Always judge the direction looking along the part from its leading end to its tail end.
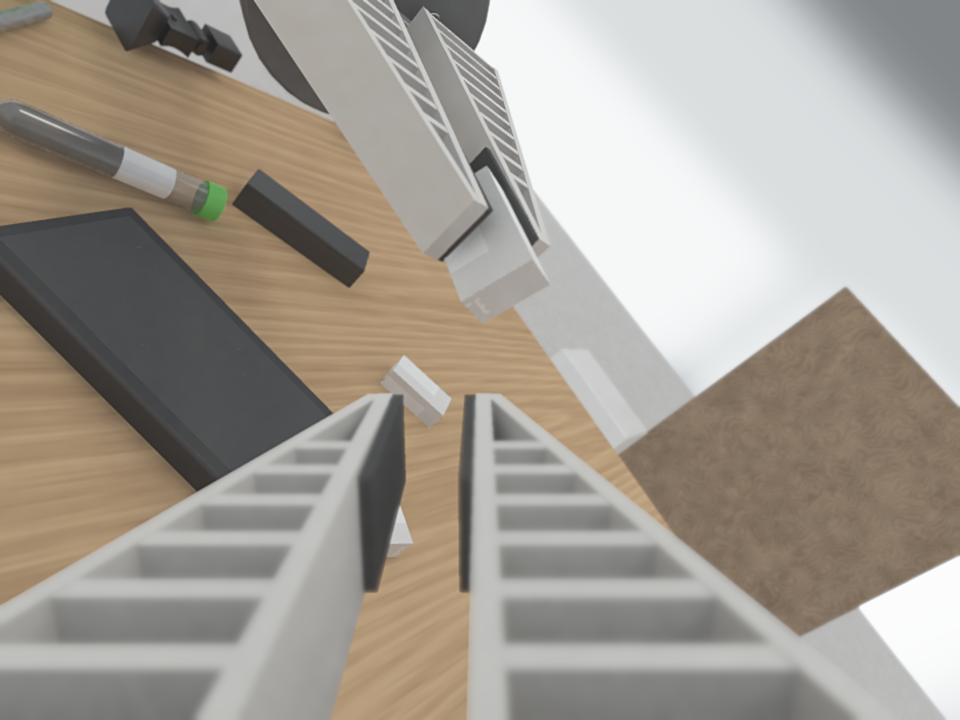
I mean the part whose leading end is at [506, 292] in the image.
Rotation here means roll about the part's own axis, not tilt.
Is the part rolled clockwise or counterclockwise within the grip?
Clockwise

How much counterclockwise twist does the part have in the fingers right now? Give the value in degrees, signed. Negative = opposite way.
-18
